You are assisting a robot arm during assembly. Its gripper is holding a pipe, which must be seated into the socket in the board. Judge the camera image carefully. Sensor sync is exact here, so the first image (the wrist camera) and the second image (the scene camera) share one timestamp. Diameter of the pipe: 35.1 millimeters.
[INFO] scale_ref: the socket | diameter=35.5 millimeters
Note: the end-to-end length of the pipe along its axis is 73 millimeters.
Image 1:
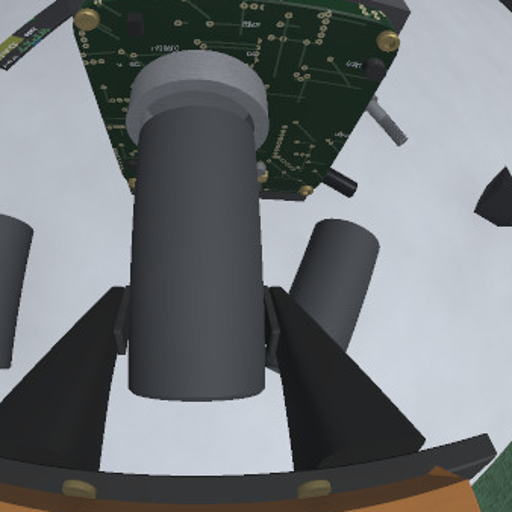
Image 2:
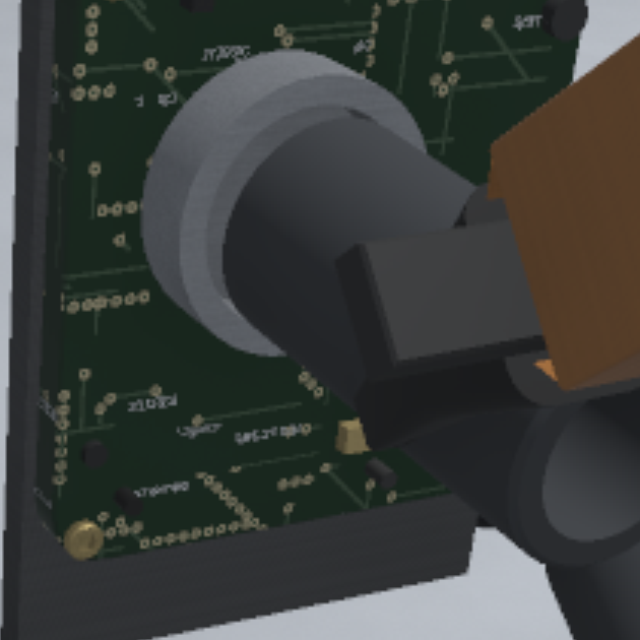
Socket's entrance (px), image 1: (197, 129)
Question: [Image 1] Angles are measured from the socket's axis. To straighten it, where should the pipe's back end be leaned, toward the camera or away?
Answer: It should be leaned toward the camera.
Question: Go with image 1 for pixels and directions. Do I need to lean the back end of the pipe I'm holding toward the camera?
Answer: Yes.
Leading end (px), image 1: (196, 140)
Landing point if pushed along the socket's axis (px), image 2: (307, 220)
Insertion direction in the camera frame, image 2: [-0.43, -0.53, 0.73]
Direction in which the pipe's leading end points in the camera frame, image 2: [-0.46, -0.57, 0.68]
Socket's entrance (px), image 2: (307, 220)
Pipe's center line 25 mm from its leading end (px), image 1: (196, 216)
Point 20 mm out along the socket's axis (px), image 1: (194, 184)
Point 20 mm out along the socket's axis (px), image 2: (375, 266)
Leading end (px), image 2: (321, 230)
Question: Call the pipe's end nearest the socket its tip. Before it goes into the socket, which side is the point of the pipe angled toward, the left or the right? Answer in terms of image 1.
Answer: It's angled toward the left.
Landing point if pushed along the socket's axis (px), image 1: (197, 129)
